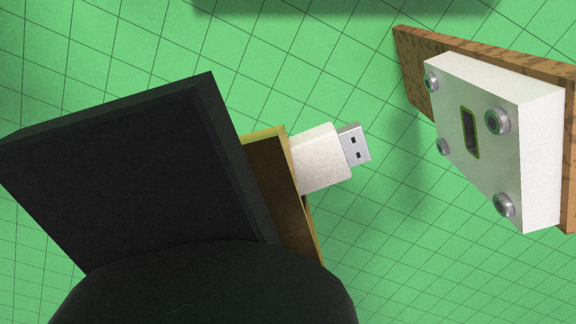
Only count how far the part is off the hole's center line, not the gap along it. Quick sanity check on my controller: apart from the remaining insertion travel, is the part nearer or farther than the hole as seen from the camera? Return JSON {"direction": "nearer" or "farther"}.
{"direction": "farther"}
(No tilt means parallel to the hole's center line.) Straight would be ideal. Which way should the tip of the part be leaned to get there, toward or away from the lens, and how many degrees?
Toward the lens, 2°
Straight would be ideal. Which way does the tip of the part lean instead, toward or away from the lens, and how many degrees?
Away from the lens, 2°
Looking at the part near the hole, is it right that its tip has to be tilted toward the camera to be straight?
Yes
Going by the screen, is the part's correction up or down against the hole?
The correction is down on the screen.
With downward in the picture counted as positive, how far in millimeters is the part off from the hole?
-8.1 mm
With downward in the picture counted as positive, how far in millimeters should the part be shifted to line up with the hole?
+8.1 mm
